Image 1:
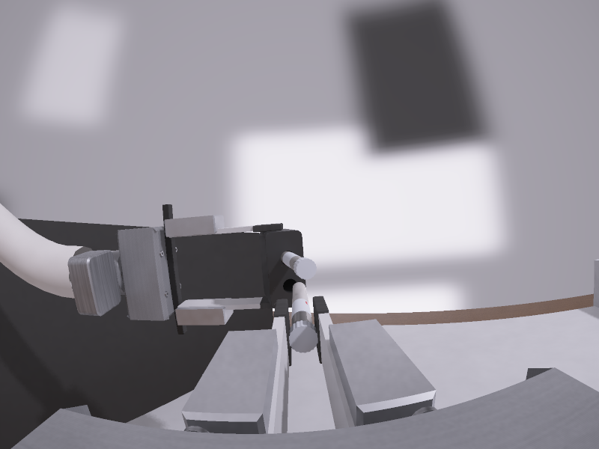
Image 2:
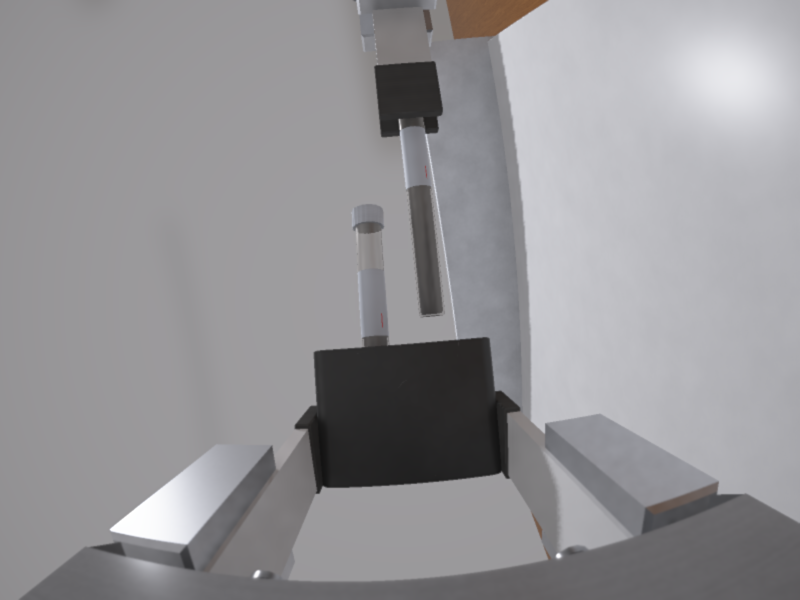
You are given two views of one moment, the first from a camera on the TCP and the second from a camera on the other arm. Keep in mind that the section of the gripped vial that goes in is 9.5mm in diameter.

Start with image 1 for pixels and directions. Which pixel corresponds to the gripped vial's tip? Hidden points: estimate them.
(299, 288)
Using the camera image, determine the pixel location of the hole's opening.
(290, 285)
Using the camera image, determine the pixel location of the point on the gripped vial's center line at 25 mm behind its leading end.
(299, 297)
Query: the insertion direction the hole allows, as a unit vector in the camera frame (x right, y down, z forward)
[-0.23, -0.01, 0.97]
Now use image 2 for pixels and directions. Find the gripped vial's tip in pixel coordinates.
(432, 316)
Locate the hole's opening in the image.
(436, 346)
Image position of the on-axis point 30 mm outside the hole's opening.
(428, 263)
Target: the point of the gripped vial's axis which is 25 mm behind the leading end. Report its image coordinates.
(425, 247)
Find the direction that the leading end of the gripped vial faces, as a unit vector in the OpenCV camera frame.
[0.10, 1.00, -0.01]
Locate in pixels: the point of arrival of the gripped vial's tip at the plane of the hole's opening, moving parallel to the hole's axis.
(435, 347)
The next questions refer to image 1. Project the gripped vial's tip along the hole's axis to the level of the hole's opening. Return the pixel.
(295, 285)
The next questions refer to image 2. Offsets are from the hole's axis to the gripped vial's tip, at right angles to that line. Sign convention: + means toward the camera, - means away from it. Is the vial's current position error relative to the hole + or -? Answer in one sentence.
The error is -.
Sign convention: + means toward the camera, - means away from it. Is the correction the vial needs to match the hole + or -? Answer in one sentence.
The correction is +.
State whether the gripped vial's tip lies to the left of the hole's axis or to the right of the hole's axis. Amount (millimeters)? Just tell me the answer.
0.4 mm left
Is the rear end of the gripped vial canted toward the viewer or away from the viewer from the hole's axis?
Toward
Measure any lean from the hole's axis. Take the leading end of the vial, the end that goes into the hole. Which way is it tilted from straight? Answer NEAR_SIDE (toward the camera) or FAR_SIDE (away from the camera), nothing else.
FAR_SIDE
